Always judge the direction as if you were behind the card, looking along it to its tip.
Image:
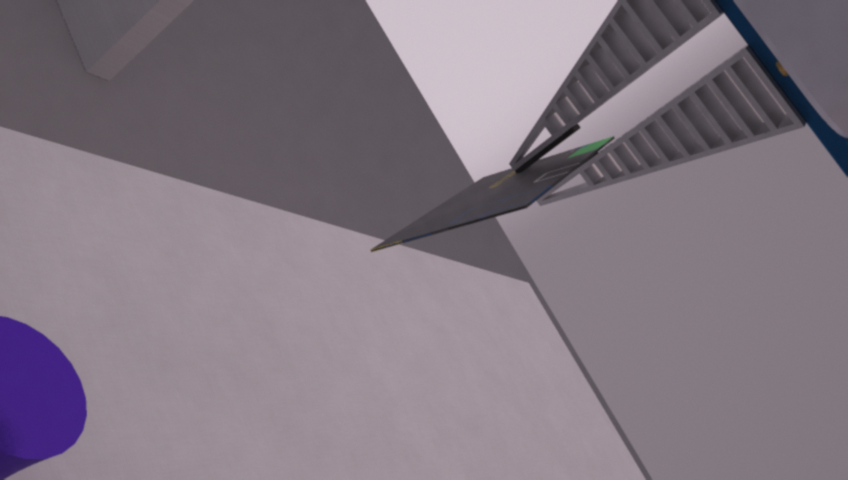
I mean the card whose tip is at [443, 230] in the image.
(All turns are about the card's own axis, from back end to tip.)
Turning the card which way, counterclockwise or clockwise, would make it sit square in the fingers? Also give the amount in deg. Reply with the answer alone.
18° clockwise
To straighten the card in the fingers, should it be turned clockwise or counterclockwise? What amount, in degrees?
18° clockwise
